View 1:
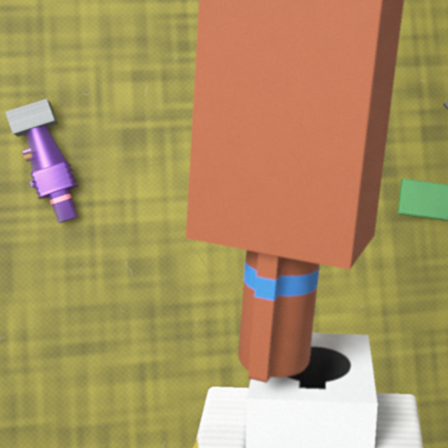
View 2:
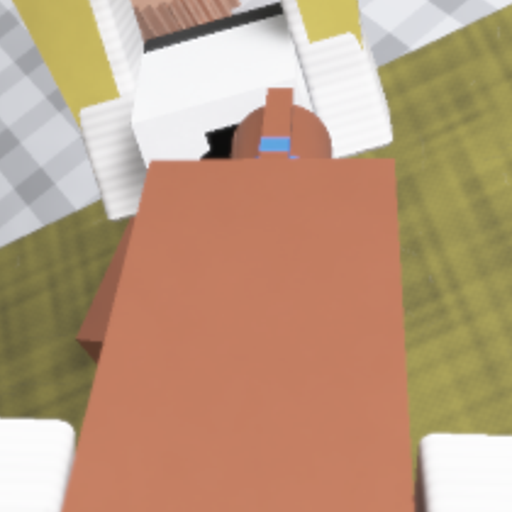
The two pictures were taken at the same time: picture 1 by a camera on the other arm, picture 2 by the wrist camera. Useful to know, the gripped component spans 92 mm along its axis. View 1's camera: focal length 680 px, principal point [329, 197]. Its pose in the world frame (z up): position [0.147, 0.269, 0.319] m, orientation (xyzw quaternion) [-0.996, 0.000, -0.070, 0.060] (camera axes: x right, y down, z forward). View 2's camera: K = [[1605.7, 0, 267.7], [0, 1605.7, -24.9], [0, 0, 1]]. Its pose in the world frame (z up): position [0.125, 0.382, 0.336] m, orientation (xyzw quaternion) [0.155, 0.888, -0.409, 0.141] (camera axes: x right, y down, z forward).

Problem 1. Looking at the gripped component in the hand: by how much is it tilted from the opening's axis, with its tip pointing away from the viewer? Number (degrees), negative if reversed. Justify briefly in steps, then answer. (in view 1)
If it were straight, the gripped component would be seen about 62° from end-on
It's seen about 62° from end-on
Its rear end leans 62 - 62 = 0°
=> 0
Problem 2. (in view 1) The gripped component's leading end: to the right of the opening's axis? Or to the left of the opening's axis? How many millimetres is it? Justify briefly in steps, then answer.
Tip at [273, 359], opening at [313, 363]
Gap along the axis ≈ 3.2 mm
Pushed straight in, it lands at [273, 378]
Its miss has a component of 39.8 px to the left
Scale that way ≈ 6.24 px/mm
Offset = 39.8 / 6.24 = 6.4 mm
=> left, 6.4 mm
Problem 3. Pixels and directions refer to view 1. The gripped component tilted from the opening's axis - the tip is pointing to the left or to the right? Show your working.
Tip at [273, 359]
50 mm back along its center line: [304, 30]
If it were straight, that would be at [281, 29]
The difference has a component of 22.4 px to the right
At about 7.3 px/mm, that's 22.4 / 7.3 = 3.1 mm
Its rear end leans asin(3.1 / 50) = 4° that way, so its tip points to the left
=> left
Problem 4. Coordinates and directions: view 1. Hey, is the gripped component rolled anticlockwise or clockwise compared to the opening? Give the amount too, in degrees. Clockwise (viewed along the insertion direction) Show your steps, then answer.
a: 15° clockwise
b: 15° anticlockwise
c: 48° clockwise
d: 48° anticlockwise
Across its tip, its midline runs from [242, 352] to [305, 367]
Matched to the opening, that would run from [240, 356] to [307, 363]
So it's rolled about 15° clockwise
=> a
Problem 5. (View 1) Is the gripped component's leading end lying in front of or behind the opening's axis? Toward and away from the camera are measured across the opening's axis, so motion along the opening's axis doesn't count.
in front
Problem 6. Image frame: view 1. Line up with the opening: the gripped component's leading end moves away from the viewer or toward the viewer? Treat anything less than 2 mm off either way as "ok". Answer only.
away
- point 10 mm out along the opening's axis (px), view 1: [315, 307]
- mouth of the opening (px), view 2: [242, 188]
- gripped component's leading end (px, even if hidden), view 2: [282, 146]
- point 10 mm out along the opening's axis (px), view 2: [242, 230]
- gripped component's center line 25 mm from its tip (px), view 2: [272, 260]
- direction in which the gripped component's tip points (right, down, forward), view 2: [0.05, -0.34, 0.94]
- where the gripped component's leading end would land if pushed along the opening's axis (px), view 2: [281, 134]
